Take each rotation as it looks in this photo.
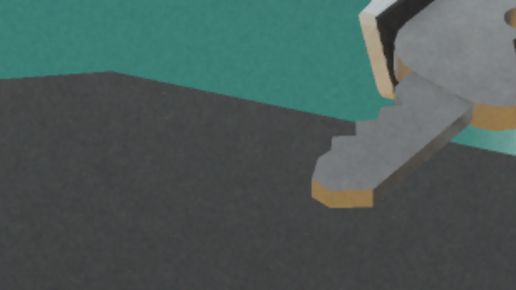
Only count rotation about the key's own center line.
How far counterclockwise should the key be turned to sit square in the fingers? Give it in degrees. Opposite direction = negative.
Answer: 19

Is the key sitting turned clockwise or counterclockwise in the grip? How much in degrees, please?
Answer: 19° clockwise
